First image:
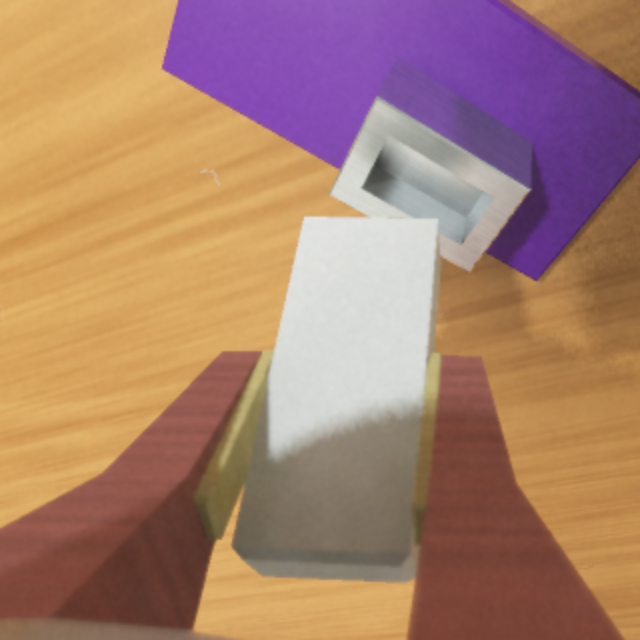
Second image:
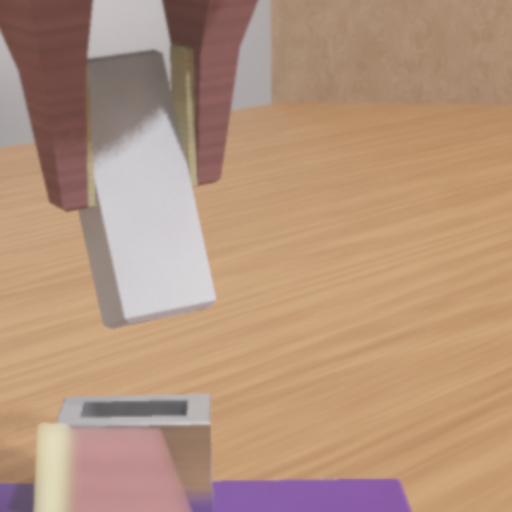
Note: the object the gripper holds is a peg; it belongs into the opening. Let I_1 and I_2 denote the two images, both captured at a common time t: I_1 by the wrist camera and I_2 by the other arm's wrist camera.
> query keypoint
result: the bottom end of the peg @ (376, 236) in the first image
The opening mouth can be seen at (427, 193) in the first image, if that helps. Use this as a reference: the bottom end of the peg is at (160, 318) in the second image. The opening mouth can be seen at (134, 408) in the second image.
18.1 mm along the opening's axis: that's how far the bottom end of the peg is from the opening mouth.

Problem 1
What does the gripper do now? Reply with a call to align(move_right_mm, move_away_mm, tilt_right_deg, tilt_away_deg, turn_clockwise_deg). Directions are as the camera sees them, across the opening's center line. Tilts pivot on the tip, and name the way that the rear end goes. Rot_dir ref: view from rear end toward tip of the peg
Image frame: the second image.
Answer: align(-5.8, -1.2, 10, -14, 30)
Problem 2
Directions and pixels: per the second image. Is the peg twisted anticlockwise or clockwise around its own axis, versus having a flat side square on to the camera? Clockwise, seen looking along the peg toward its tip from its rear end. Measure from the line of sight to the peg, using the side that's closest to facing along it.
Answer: anticlockwise
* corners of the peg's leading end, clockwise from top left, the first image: (314, 216), (431, 218), (433, 254), (325, 252)
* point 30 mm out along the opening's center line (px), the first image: (399, 289)
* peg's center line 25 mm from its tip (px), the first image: (356, 373)
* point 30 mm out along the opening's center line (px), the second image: (129, 261)
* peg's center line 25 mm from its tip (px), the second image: (133, 194)
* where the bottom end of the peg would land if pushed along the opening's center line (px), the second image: (163, 406)
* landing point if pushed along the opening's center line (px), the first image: (395, 183)
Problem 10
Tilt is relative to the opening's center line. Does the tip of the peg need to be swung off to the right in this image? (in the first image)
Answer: Yes.
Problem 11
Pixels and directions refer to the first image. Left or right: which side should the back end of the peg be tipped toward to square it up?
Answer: Left
